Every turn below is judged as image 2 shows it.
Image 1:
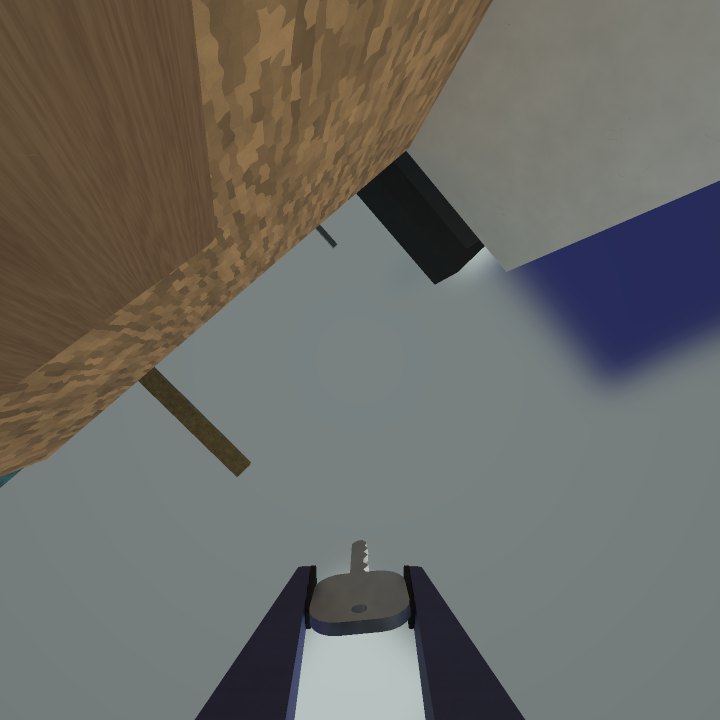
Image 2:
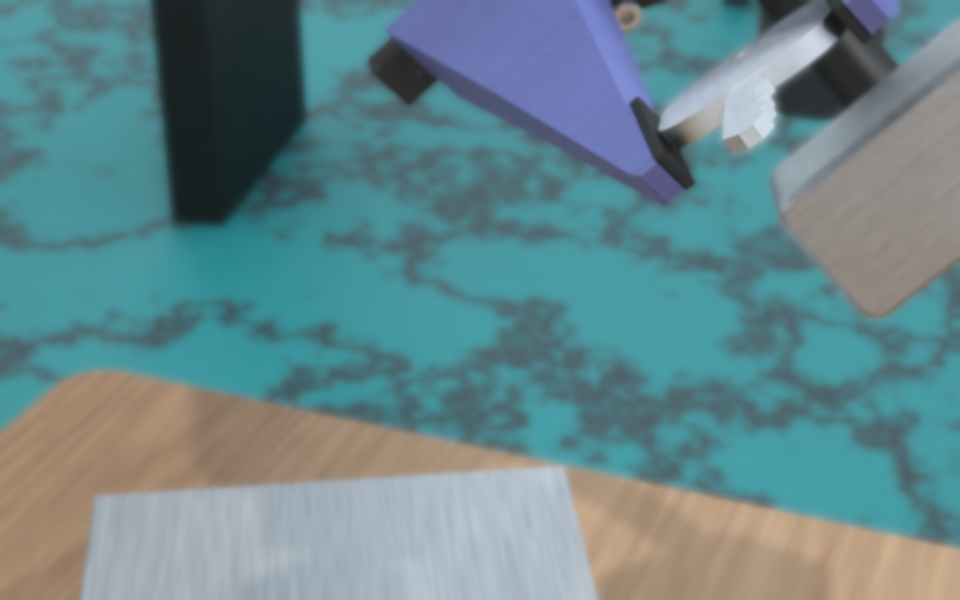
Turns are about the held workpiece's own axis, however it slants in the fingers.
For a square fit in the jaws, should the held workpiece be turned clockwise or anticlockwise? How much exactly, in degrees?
anticlockwise, 5 deg
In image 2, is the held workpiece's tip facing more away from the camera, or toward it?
toward
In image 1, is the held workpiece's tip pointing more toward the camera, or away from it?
away
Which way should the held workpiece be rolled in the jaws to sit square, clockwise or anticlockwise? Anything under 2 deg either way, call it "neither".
anticlockwise
